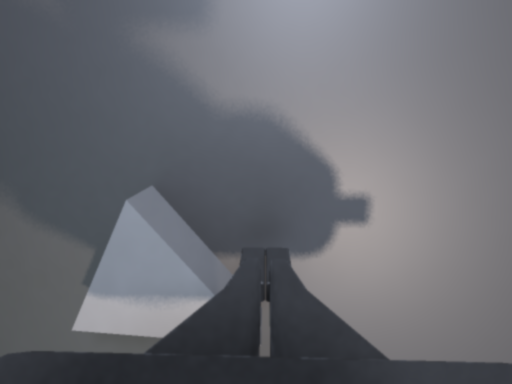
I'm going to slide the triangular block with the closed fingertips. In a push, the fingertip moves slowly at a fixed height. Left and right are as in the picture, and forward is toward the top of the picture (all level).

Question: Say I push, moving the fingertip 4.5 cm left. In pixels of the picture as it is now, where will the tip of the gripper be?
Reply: (163, 253)

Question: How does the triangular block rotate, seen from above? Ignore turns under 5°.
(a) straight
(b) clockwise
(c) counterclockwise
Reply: c
